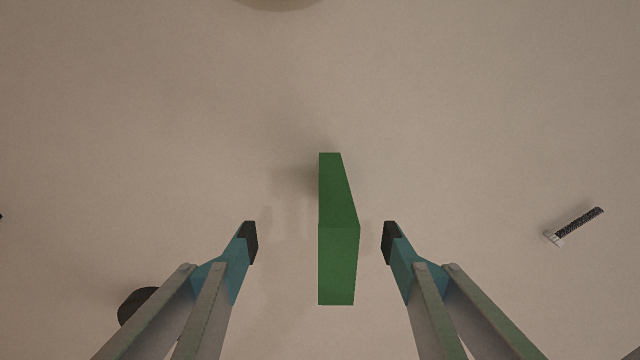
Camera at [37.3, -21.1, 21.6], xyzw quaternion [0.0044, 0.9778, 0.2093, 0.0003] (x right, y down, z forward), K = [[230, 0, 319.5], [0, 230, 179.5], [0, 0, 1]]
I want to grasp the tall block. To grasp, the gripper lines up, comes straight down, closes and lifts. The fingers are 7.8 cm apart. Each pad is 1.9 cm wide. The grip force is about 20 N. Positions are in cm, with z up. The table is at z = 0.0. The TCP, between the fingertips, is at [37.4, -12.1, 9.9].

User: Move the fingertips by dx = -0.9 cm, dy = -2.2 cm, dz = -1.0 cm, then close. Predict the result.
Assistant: It's held firmly, and lifts cleanly.

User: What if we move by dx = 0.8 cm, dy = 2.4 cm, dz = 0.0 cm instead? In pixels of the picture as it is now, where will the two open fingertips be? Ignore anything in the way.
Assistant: [249, 264] and [365, 264]

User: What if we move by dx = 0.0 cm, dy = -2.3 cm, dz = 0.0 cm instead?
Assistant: [252, 202] and [385, 202]
